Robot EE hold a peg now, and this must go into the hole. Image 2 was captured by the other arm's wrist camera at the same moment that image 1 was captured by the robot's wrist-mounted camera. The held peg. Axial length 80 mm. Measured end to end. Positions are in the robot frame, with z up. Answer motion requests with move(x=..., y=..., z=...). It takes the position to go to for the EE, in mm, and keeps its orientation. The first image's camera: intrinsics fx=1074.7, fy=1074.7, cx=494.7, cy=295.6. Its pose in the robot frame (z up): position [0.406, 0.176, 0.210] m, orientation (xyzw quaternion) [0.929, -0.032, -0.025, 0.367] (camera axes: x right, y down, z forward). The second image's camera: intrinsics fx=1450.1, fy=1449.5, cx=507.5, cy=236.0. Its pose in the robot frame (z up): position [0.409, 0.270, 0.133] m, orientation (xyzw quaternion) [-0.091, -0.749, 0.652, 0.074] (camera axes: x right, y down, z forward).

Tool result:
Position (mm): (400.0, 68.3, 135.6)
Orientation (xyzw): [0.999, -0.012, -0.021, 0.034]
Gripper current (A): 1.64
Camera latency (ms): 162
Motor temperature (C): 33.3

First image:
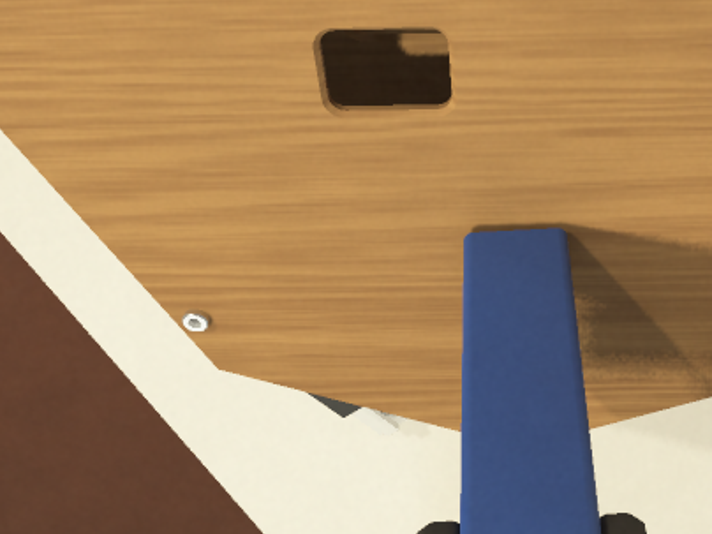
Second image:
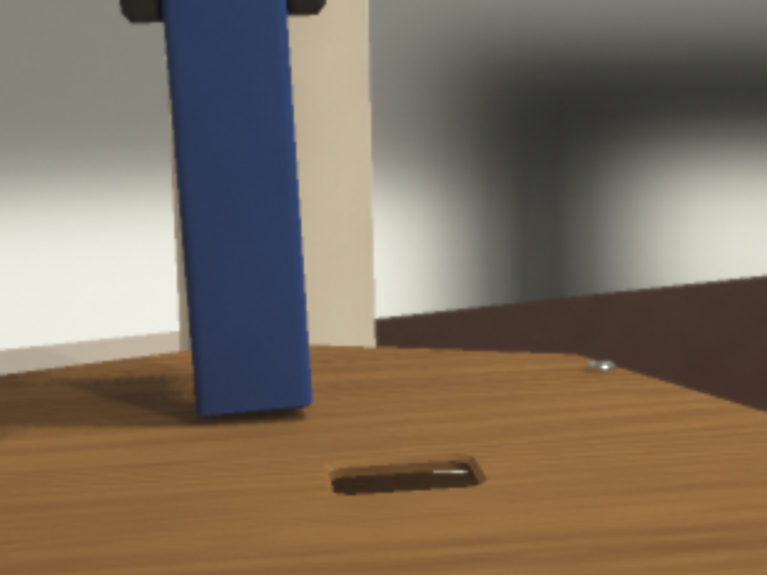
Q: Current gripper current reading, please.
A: 1.64 A
